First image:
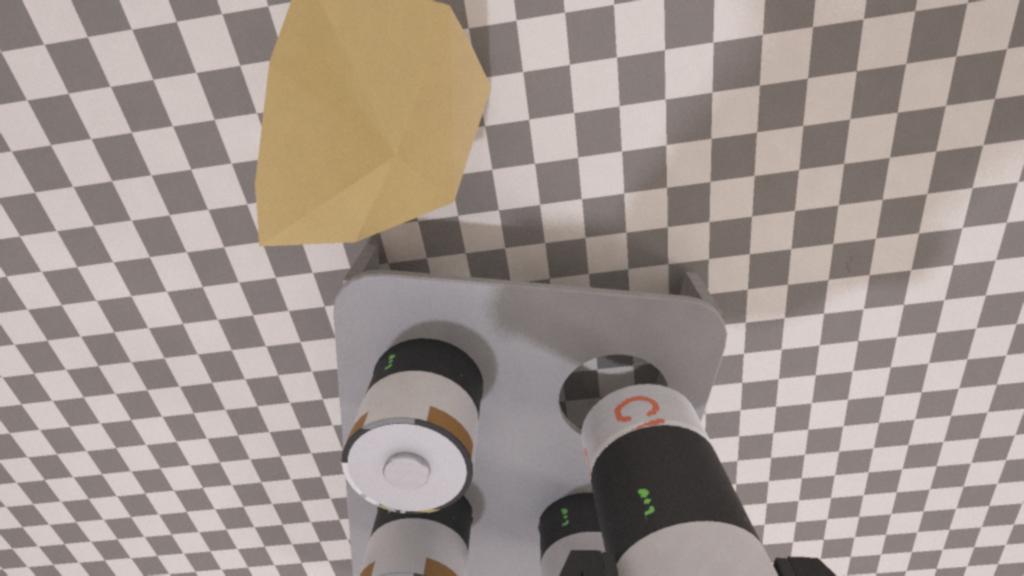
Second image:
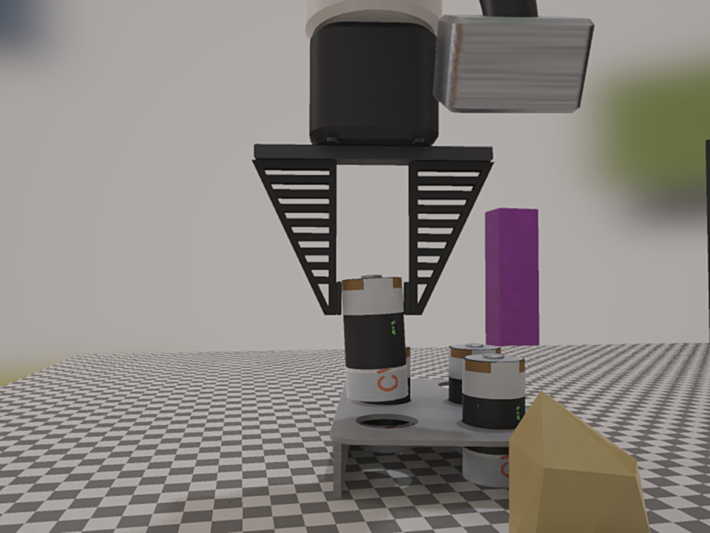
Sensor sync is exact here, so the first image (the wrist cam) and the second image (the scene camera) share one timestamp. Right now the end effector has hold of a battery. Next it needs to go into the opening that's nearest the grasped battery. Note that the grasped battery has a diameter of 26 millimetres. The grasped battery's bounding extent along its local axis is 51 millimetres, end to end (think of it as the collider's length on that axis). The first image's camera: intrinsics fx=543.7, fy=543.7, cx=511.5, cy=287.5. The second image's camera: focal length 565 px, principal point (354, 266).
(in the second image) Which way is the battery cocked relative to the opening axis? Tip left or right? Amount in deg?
3° right
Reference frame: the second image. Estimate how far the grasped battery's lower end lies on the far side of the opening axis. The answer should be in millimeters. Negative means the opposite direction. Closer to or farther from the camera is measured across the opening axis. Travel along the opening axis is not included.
-0.7
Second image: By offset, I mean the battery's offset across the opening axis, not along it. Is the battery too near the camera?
Yes
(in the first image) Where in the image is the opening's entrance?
(613, 400)
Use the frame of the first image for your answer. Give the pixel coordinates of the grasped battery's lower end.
(638, 429)
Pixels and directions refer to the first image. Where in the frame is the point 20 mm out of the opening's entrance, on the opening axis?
(627, 461)
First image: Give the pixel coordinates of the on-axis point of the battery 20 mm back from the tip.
(663, 501)
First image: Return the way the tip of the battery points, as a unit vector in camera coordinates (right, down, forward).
[-0.04, -0.46, 0.89]
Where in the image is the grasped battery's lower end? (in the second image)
(377, 395)
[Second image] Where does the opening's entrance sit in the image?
(386, 420)
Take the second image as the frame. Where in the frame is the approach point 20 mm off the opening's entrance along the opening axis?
(386, 373)
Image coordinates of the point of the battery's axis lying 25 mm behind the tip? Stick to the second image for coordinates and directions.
(374, 336)
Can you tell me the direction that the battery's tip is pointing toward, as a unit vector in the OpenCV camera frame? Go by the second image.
[0.05, 1.00, -0.04]
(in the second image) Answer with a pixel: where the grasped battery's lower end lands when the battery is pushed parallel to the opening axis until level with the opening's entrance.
(377, 420)
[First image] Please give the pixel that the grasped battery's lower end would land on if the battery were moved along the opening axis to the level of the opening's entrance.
(630, 399)
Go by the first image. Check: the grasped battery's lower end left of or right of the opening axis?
right
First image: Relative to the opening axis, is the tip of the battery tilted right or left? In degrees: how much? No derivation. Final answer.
3° left
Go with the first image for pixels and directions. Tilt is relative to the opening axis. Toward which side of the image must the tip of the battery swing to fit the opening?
Right
